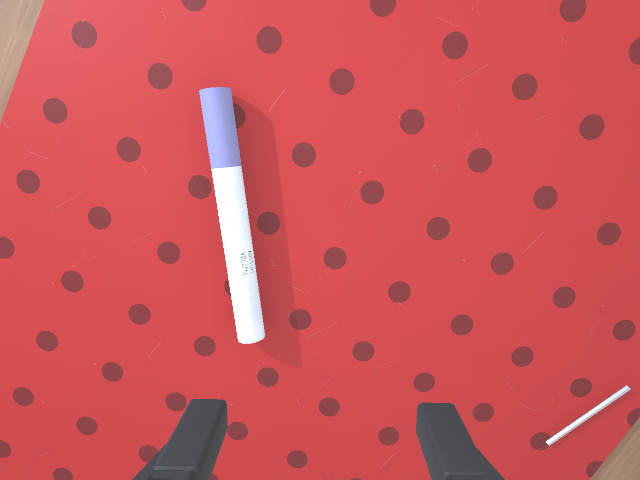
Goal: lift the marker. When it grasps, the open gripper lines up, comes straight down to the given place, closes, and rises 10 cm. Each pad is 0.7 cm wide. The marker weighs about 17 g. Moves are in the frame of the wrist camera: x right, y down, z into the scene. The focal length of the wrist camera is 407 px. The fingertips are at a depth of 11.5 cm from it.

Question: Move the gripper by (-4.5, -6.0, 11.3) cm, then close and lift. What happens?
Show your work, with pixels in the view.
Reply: Open fingertips: (192, 220) and (287, 221)
Their height above the table: 0.8 cm
Way in: clear.
The fingers overlap it by 0.8 cm from their tips.
Width at the pads: 1.6 cm
Once gripped, the pads press on it about 5° from head-on.
Weight: about 17 g
Center of mass: (234, 220), 0.0 cm horizontally from the middle of where it's gripped
The pads can hold that.
Answer: It's held firmly, and lifts cleanly.

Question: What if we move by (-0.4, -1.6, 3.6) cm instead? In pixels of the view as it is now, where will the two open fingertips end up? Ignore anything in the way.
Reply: (239, 329) and (382, 331)

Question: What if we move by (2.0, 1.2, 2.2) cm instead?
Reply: (301, 423) and (460, 426)

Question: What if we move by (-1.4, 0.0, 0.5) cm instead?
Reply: (182, 407) and (363, 410)
